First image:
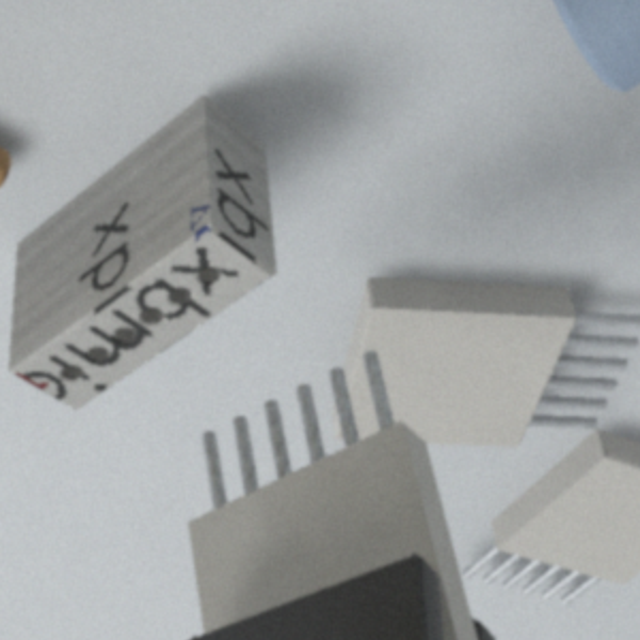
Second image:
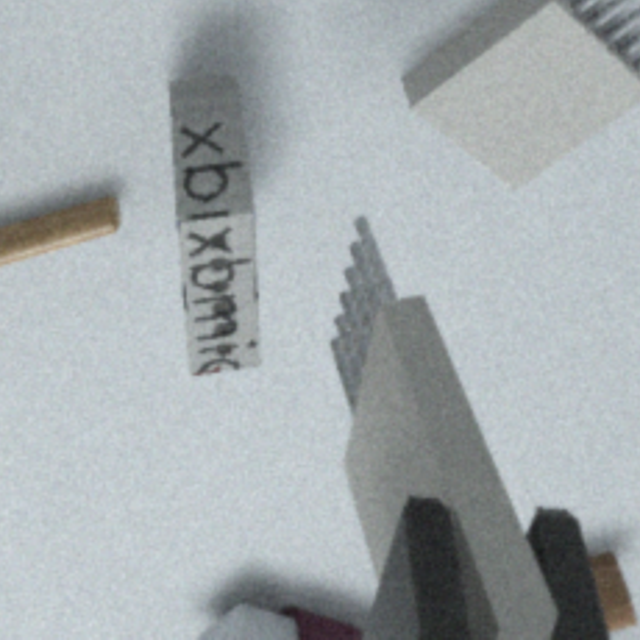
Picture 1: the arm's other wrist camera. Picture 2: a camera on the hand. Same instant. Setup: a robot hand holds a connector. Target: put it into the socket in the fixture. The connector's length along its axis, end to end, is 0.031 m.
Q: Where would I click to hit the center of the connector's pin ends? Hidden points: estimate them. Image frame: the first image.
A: (287, 396)
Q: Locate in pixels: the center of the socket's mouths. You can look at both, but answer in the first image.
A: (138, 327)
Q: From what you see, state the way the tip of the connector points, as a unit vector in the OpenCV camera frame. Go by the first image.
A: [-0.17, -0.84, 0.51]
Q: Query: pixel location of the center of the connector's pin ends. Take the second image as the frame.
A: (347, 282)
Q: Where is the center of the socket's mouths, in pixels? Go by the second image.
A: (221, 298)
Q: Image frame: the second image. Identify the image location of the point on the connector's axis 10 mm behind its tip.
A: (384, 389)
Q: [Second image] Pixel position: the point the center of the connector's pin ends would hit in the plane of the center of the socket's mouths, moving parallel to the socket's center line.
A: (339, 245)
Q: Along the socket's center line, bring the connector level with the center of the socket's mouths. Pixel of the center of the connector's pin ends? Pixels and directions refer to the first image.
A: (284, 363)
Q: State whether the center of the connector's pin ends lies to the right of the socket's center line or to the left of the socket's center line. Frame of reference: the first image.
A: right
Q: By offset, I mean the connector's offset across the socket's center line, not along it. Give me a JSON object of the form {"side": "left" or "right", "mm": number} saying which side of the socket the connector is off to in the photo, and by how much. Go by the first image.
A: {"side": "right", "mm": 13.0}
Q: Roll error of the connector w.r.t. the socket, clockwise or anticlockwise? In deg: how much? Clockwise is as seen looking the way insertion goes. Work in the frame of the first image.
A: clockwise, 9°
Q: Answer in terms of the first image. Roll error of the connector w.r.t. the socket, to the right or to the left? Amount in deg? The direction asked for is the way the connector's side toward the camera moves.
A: right, 9°
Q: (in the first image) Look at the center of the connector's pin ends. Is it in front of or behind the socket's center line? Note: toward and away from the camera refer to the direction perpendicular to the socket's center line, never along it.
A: behind
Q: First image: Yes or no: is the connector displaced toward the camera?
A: No
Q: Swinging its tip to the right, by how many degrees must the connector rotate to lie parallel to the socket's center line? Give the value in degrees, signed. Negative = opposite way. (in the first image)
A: 5
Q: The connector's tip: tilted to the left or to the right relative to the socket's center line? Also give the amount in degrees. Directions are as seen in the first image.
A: left, 5°
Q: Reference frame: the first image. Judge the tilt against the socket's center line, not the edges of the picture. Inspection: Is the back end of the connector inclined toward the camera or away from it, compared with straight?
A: The back end is inclined 5° away from the camera.
